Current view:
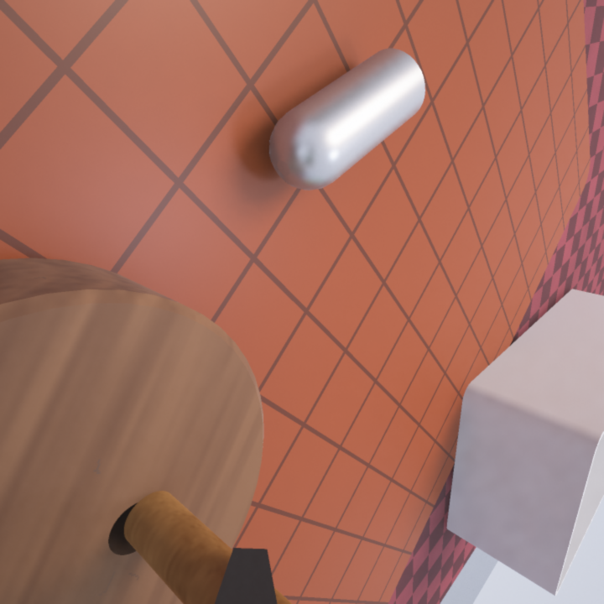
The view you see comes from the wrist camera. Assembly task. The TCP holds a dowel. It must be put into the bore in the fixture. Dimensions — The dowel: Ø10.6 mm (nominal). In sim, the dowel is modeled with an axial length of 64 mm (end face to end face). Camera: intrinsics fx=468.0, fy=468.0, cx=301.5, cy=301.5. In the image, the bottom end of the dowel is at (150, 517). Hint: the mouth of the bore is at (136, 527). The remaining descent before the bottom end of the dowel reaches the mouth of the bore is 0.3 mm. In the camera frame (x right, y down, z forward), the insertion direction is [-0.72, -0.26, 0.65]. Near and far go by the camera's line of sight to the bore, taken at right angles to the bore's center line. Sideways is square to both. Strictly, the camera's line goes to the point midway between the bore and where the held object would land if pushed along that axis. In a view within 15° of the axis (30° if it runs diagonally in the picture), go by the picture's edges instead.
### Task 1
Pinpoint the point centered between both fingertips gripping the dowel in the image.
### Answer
(247, 593)

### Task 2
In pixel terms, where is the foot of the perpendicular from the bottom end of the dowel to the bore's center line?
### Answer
(137, 528)

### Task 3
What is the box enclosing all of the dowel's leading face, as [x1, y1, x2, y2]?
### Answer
[124, 491, 174, 544]

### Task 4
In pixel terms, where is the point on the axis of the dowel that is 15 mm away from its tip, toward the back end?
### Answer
(197, 564)

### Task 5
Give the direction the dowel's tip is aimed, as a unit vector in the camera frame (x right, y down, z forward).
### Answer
[-0.74, -0.25, 0.63]

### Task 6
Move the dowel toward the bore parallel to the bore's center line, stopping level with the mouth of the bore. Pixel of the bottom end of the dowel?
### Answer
(149, 516)

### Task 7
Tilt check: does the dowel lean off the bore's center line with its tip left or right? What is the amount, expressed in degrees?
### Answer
Left, 1°

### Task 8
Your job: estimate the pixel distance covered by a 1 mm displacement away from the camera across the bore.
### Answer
3.6
